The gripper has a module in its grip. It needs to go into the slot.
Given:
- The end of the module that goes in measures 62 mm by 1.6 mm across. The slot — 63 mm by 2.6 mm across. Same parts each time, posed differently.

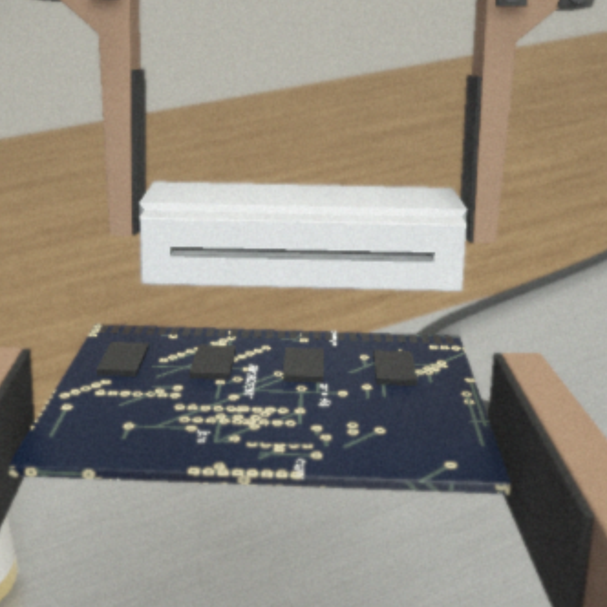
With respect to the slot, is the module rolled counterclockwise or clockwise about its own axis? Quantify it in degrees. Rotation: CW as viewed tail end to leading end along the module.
0°
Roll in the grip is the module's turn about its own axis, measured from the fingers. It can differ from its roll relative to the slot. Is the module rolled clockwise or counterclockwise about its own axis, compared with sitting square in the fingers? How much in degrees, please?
0°
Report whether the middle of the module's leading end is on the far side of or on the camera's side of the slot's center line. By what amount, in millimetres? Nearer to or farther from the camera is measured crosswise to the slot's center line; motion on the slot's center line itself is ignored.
5.6 mm to the camera's side
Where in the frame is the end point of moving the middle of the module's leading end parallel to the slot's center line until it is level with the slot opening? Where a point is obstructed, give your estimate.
[283, 231]

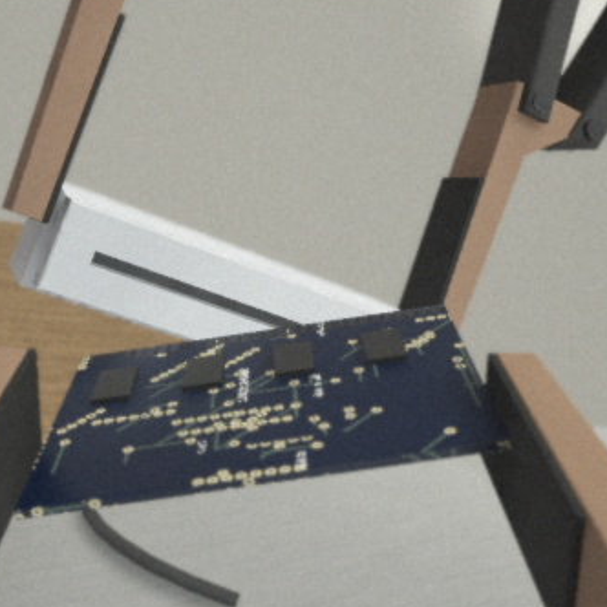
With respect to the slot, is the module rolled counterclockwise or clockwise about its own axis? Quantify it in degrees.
33° counterclockwise
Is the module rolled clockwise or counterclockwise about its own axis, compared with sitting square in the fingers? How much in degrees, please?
10° counterclockwise
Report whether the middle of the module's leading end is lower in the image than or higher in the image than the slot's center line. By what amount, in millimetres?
0.1 mm lower
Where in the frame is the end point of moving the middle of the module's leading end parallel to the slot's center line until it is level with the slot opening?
[235, 315]

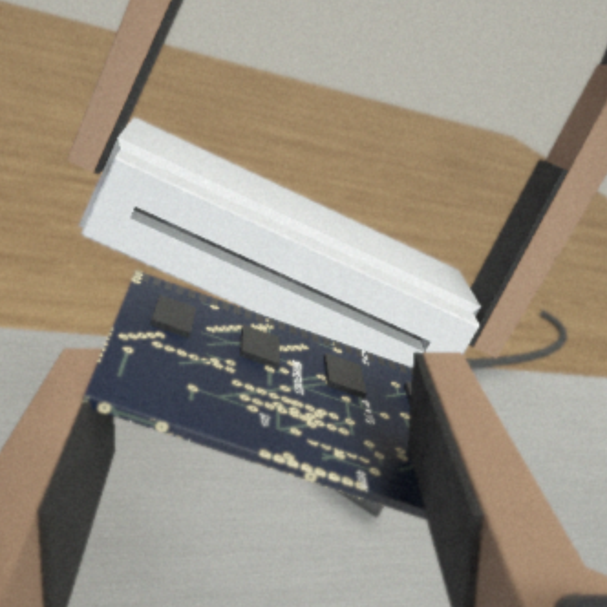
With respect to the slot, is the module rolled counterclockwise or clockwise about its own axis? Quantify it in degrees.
5° counterclockwise
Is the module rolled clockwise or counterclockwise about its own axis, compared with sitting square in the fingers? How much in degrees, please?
20° clockwise
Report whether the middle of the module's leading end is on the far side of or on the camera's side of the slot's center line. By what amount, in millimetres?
2.4 mm to the far side
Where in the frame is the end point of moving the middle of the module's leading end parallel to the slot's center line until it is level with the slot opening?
[302, 291]

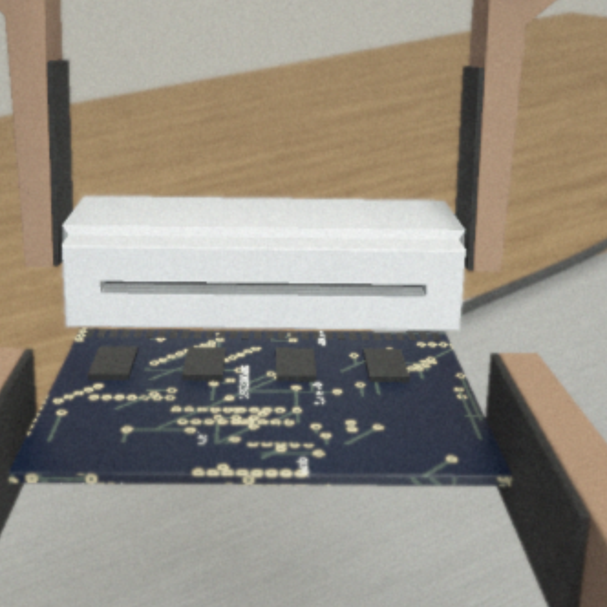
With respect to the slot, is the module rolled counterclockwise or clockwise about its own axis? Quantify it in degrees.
0°
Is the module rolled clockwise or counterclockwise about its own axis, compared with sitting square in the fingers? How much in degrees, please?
0°
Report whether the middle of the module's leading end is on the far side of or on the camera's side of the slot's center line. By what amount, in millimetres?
0.0 mm
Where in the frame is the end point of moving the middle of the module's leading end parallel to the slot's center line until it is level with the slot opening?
[264, 289]

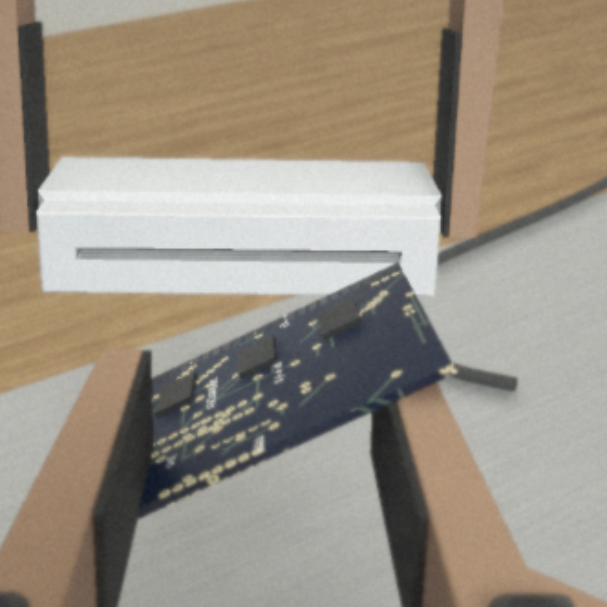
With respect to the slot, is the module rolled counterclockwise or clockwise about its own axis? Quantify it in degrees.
27° counterclockwise
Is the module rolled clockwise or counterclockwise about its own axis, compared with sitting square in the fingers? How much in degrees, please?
27° counterclockwise
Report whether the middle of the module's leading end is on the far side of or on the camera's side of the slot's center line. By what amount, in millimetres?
5.7 mm to the far side
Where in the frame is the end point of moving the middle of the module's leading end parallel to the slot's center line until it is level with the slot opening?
[239, 282]

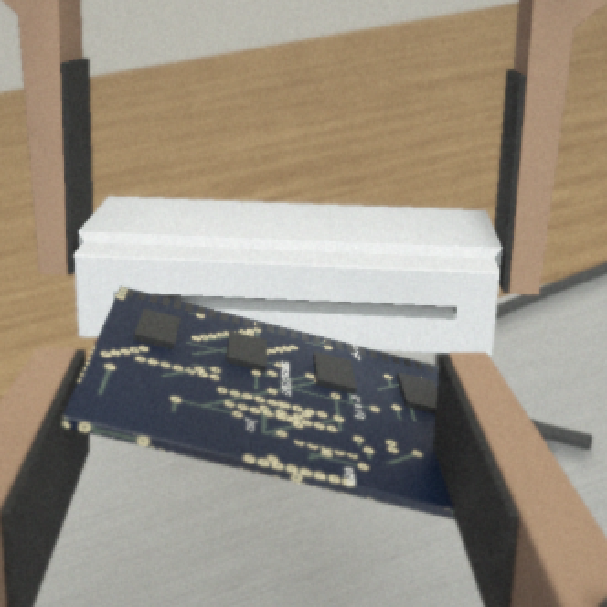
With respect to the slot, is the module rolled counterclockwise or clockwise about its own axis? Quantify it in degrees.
14° clockwise
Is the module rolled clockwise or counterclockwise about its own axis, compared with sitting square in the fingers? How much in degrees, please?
14° clockwise
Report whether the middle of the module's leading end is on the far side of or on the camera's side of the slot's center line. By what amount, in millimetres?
0.6 mm to the camera's side
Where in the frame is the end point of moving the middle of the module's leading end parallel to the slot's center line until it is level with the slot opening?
[301, 305]

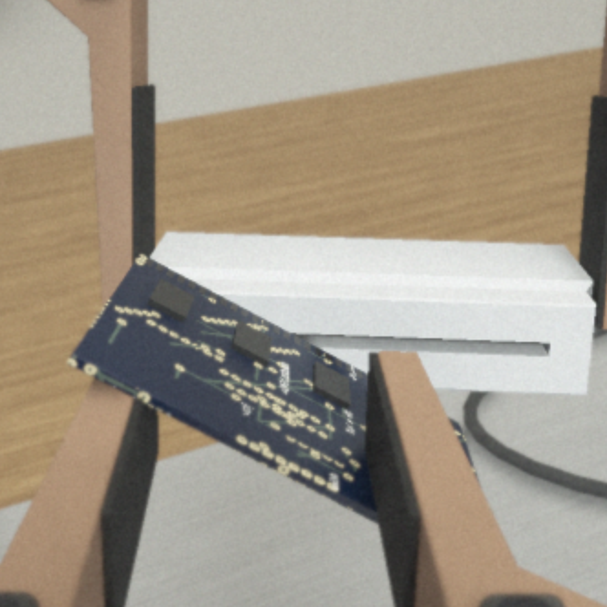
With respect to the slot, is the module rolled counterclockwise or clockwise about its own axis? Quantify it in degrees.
28° clockwise
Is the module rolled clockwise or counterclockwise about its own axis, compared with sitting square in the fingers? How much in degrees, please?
28° clockwise
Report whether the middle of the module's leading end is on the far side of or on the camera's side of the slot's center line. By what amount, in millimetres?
0.6 mm to the camera's side
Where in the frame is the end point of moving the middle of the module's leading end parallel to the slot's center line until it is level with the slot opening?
[300, 337]

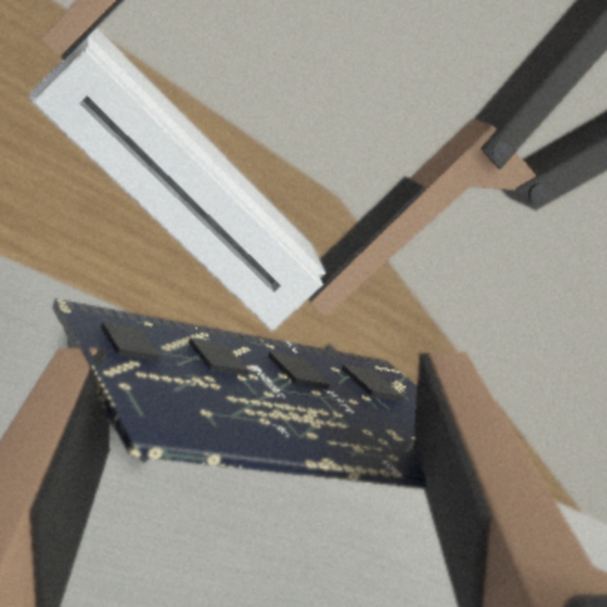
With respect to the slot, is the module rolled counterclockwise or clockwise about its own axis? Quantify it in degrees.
27° counterclockwise
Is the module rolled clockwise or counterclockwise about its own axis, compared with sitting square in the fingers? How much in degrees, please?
19° clockwise
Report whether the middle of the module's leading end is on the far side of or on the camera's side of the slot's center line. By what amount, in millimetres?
7.8 mm to the far side
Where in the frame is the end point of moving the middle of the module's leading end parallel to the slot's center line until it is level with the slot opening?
[214, 227]
